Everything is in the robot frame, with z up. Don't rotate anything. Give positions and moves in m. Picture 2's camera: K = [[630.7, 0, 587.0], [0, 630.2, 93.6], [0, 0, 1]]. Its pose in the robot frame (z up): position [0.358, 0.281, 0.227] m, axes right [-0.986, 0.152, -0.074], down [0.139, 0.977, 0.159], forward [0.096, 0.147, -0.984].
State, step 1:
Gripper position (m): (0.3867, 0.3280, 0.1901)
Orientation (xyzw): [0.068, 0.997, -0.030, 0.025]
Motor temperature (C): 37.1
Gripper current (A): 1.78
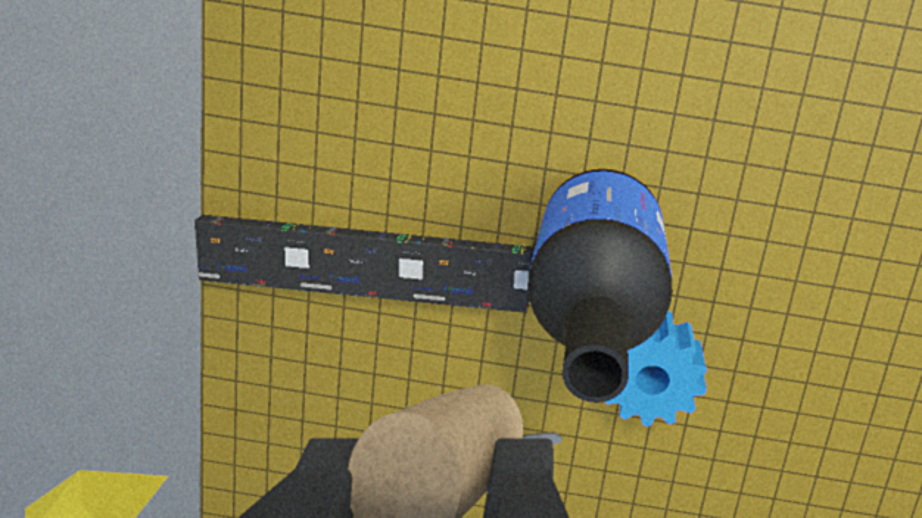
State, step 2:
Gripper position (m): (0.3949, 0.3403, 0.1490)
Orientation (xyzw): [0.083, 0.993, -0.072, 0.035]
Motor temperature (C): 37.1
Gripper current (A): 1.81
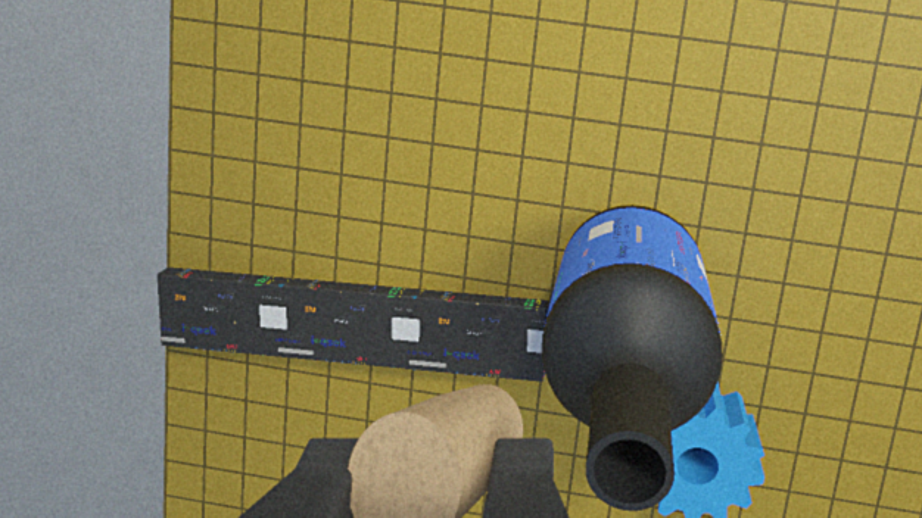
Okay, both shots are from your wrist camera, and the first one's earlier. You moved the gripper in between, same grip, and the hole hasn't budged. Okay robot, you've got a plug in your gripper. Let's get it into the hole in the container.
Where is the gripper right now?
(0.3949, 0.3403, 0.1490)

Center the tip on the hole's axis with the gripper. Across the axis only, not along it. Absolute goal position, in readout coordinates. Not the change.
(0.3768, 0.3784, 0.1490)

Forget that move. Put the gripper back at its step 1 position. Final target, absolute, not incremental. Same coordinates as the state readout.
(0.3867, 0.3280, 0.1901)
